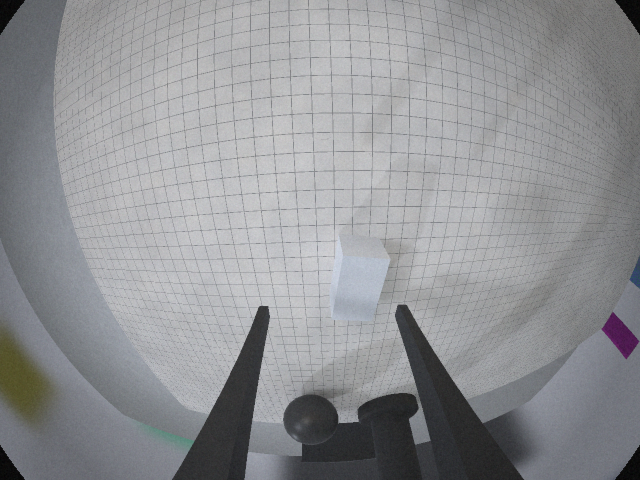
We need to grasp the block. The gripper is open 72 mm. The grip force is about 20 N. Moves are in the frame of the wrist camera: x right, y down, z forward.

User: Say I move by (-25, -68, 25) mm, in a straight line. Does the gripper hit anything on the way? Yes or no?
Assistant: Yes
